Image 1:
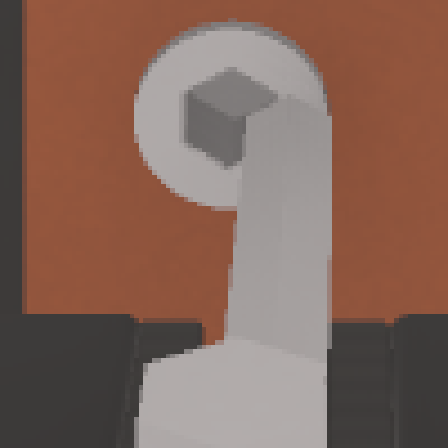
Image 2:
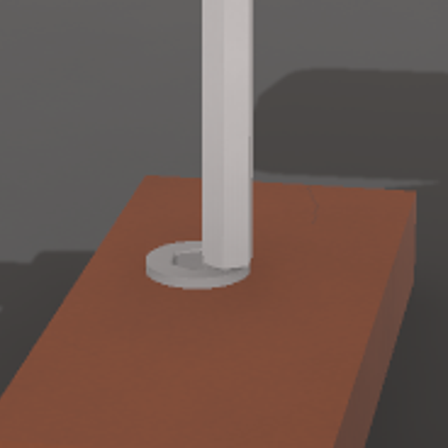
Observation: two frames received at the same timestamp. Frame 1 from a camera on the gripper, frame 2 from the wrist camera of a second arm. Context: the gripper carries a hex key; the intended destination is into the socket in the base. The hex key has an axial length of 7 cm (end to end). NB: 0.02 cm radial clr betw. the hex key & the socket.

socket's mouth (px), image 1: (230, 120)
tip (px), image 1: (289, 137)
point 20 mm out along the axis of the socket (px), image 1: (210, 292)
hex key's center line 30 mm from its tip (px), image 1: (273, 421)
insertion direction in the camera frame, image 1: [-0.02, -0.24, 0.97]
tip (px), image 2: (227, 262)
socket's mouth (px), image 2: (197, 259)
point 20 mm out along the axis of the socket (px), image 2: (196, 79)
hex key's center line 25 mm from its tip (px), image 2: (228, 34)
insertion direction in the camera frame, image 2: [0.00, 0.93, 0.37]
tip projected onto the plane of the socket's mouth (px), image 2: (227, 264)
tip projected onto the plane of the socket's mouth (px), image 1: (289, 136)
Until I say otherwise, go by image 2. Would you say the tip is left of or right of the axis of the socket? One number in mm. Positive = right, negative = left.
3
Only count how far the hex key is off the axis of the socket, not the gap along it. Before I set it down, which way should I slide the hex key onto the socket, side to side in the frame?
Left
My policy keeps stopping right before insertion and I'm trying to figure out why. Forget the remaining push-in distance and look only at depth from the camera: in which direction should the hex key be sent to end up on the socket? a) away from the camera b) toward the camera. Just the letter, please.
a
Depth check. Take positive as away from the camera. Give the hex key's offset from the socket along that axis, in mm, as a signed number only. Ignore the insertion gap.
-2
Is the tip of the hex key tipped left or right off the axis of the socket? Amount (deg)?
0°
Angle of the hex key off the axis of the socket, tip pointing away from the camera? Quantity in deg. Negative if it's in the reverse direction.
0
